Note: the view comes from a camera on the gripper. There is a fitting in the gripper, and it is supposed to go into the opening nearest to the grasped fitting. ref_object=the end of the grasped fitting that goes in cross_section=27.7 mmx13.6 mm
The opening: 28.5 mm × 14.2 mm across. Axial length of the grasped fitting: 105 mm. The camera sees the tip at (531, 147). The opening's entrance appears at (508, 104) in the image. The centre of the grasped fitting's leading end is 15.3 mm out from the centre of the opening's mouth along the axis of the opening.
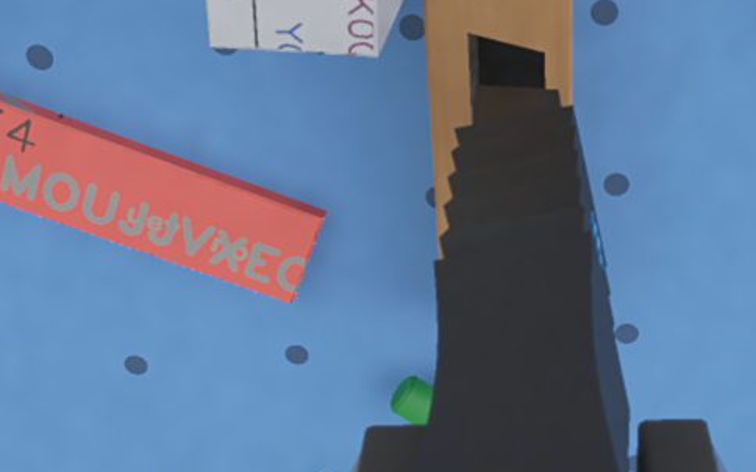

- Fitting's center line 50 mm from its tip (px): (534, 296)
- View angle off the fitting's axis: 24°
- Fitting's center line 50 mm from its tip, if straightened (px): (520, 302)
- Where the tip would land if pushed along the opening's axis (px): (534, 112)
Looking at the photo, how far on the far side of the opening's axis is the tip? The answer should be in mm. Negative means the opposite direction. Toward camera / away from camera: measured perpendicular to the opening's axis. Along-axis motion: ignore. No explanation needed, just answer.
1
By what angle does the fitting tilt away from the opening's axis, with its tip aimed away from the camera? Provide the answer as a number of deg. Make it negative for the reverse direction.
1
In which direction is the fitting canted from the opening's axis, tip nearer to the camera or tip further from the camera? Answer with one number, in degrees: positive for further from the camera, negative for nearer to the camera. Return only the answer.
1
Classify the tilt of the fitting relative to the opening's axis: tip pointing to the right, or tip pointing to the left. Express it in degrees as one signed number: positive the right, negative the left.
-2
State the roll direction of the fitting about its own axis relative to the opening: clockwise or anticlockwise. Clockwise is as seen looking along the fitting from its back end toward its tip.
Anticlockwise
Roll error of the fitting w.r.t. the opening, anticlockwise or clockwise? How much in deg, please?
Anticlockwise, 11°
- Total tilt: 3°
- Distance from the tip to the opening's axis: 5 mm
